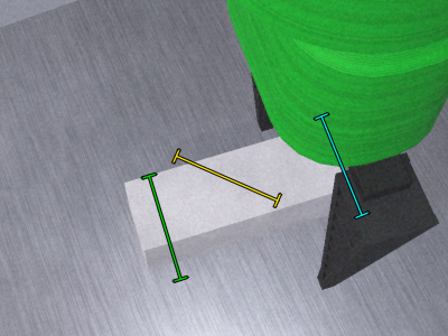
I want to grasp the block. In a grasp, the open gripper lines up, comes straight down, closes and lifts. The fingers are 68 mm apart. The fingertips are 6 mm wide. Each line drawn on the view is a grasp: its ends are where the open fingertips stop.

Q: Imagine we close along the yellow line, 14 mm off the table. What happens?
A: A finger hits the block on the way in.
